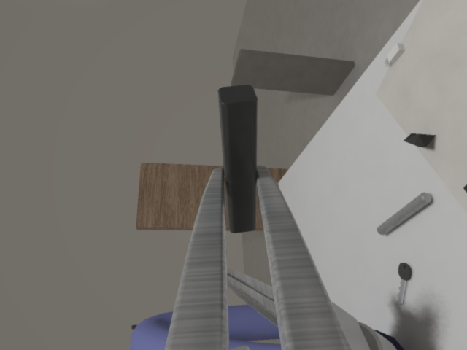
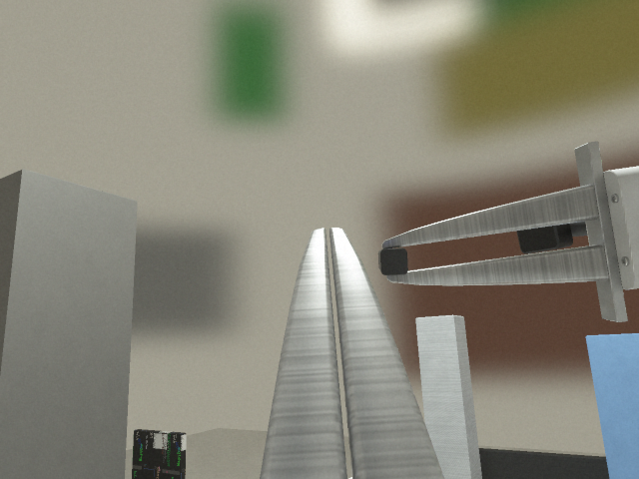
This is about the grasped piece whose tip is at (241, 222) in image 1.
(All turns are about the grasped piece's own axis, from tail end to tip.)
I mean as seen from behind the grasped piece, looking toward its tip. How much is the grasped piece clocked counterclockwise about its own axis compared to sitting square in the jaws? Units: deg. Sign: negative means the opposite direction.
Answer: +5

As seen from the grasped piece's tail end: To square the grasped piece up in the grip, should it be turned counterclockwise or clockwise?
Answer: Clockwise

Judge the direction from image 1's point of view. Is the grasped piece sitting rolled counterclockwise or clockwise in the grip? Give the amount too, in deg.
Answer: Counterclockwise, 5 deg

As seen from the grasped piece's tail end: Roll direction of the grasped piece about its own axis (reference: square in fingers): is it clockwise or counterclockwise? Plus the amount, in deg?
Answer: Counterclockwise, 5 deg
